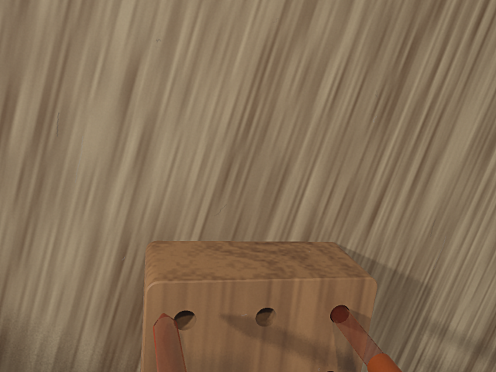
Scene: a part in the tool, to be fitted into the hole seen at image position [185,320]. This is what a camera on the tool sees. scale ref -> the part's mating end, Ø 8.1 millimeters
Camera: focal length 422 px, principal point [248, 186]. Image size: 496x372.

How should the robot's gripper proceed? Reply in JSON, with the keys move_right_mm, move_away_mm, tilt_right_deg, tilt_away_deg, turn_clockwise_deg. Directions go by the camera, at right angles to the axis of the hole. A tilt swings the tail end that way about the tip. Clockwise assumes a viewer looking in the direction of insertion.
{"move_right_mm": 7.7, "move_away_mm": 14.7, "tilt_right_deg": -3, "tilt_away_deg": 0, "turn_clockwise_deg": 0}
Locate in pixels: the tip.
[163, 315]
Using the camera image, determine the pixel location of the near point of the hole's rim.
[183, 310]
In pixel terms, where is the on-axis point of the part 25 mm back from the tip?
[170, 361]
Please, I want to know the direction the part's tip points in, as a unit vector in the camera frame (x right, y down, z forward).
[-0.27, -0.27, 0.93]
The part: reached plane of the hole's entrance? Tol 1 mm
no
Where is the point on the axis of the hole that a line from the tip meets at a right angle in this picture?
[189, 346]
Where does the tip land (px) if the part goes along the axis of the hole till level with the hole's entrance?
[161, 291]
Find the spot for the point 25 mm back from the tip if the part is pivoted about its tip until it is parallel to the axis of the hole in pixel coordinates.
[166, 362]
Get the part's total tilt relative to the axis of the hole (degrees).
2.5 degrees
